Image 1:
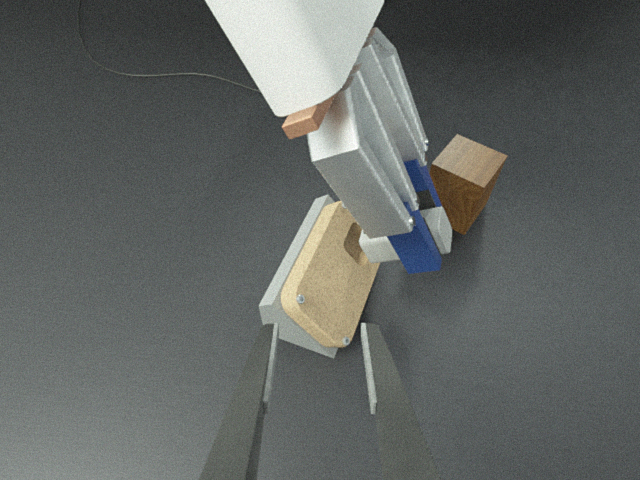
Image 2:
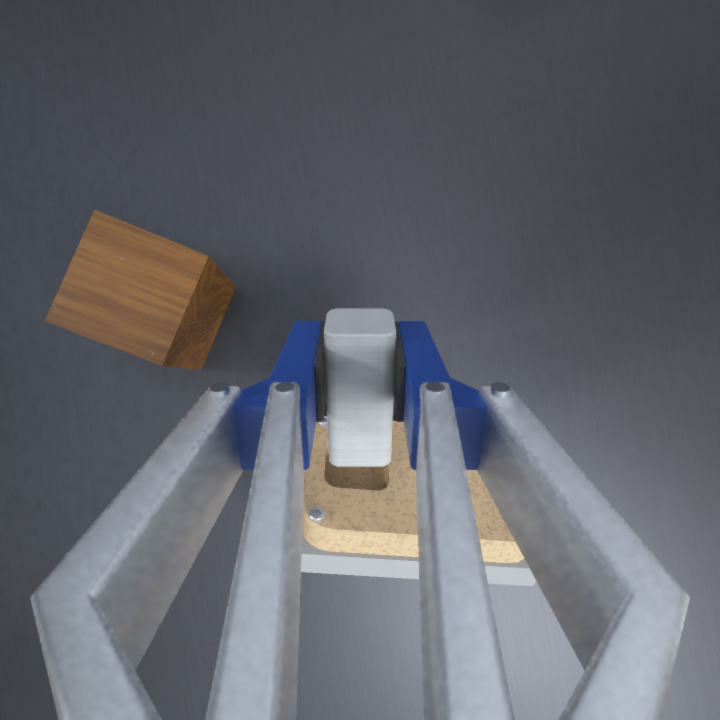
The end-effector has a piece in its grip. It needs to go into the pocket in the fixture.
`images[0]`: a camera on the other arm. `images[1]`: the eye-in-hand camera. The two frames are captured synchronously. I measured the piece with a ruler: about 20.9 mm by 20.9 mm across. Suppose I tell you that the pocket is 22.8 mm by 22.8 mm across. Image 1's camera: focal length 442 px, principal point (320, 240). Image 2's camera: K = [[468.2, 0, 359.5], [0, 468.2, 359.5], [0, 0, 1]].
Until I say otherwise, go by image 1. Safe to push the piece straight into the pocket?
No. Swing the piece's back end 3° toward the top of the picture and 13° nearer to the camera, pivoting on its tip. Then slide it straight in.
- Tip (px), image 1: (368, 242)
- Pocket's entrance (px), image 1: (358, 244)
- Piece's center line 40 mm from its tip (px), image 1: (432, 231)
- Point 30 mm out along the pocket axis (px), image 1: (398, 235)
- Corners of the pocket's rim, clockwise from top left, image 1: (353, 219), (374, 242), (363, 269), (341, 246)
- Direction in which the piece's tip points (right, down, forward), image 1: [-0.85, 0.15, 0.51]
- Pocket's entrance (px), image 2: (357, 462)
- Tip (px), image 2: (360, 447)
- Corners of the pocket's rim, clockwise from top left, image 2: (327, 435), (386, 441), (390, 491), (323, 486)
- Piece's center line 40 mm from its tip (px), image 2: (360, 344)
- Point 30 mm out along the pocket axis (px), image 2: (368, 402)
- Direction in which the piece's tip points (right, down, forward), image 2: [0.00, 0.89, 0.46]
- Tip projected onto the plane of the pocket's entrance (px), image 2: (357, 462)
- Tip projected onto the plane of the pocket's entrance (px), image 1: (358, 244)

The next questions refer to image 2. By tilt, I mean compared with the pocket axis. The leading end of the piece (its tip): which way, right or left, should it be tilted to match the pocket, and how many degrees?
Left, 9°

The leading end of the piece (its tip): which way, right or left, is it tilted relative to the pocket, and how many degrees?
Right, 9°
